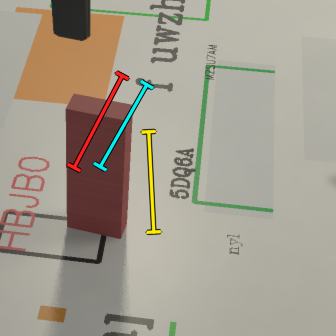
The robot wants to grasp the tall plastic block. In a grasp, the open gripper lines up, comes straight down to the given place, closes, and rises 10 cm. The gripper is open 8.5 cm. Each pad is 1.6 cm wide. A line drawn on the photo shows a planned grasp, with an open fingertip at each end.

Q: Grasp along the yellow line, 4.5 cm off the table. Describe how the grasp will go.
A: The fingers miss it, and close on air.
